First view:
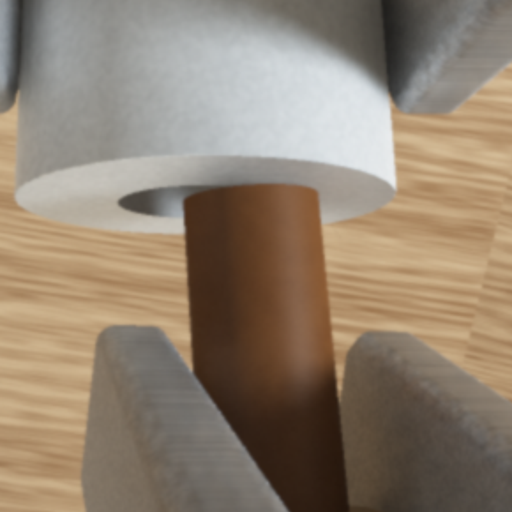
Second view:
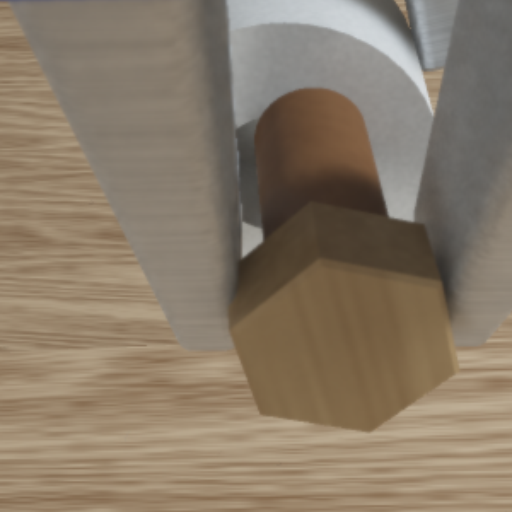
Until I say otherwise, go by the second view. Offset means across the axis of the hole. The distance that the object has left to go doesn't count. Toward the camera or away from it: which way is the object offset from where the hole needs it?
Toward
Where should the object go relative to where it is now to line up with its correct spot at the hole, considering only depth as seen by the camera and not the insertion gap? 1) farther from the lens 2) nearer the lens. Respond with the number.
1
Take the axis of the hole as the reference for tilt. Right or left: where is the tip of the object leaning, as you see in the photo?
left
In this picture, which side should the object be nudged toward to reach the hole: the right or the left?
It should be nudged toward the left.
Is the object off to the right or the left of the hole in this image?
The right
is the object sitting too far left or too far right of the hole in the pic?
too far right
